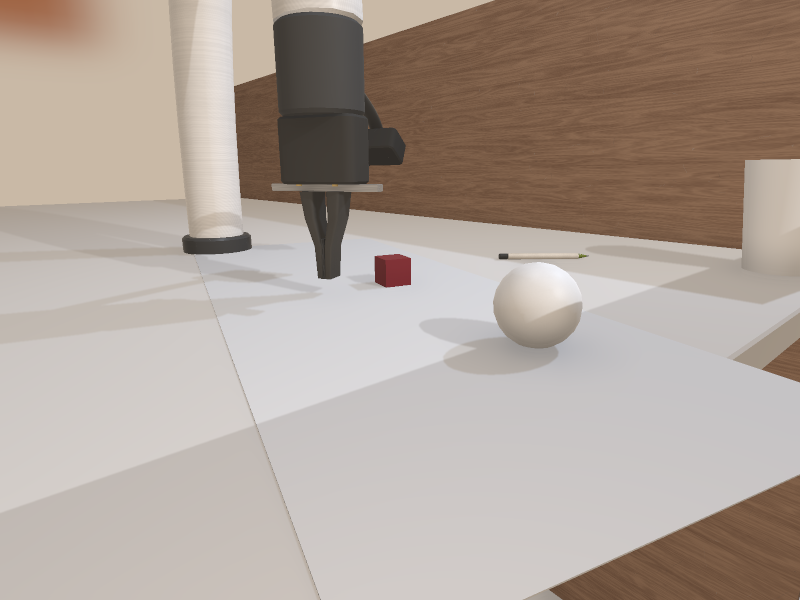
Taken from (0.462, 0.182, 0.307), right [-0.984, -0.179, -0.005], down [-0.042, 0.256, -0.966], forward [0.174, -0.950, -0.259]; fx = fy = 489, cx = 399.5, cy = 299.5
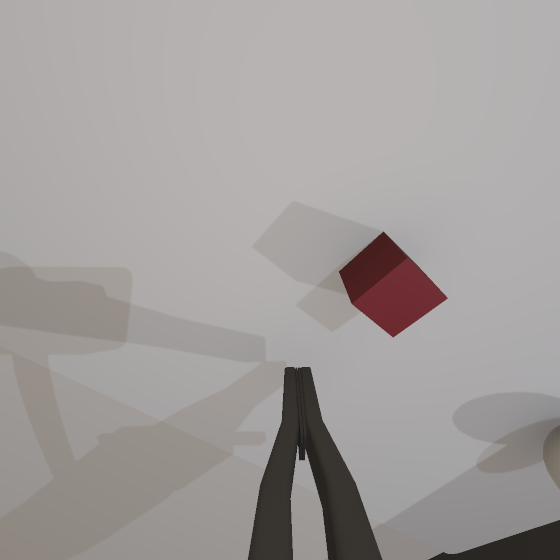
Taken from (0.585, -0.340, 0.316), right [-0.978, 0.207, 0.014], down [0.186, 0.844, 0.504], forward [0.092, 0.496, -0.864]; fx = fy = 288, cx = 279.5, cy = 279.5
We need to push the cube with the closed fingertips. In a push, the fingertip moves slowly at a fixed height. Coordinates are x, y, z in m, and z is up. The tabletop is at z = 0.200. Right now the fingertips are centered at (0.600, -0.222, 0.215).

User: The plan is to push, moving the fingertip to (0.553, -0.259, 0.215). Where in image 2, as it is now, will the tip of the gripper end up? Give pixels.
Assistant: (387, 307)

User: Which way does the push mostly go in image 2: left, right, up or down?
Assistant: right

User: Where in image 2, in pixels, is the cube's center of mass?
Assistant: (388, 283)

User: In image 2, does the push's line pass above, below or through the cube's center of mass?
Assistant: Below it

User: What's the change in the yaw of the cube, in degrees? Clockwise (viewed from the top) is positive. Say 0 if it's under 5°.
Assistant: -35
